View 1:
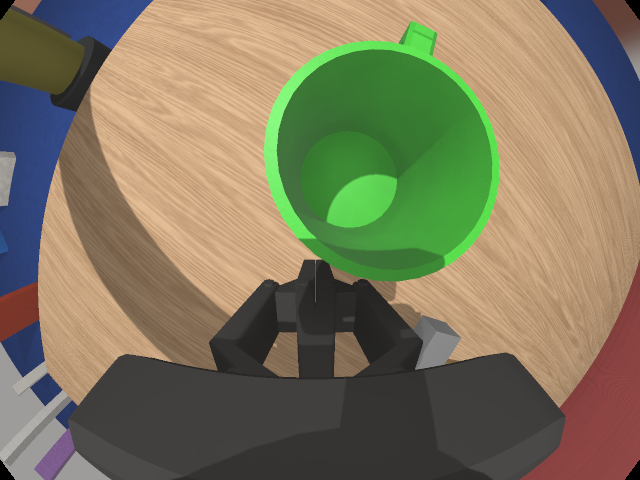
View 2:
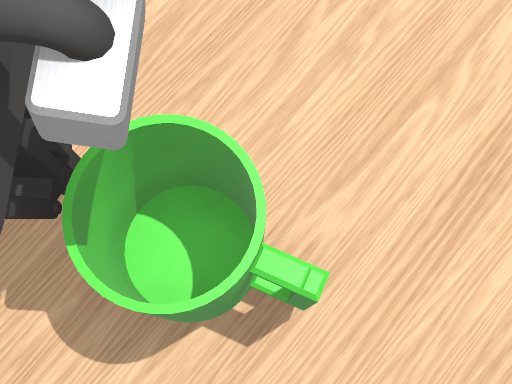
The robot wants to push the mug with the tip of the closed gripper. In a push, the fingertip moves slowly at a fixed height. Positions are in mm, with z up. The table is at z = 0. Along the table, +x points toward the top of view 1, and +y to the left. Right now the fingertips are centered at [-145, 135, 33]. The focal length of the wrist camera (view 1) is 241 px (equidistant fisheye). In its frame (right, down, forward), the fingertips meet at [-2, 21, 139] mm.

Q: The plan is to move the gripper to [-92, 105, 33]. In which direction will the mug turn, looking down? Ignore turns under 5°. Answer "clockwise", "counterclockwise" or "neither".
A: counterclockwise

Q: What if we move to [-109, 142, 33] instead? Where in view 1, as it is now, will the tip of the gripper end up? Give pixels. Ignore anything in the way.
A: [302, 214]

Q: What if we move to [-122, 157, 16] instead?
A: [281, 233]
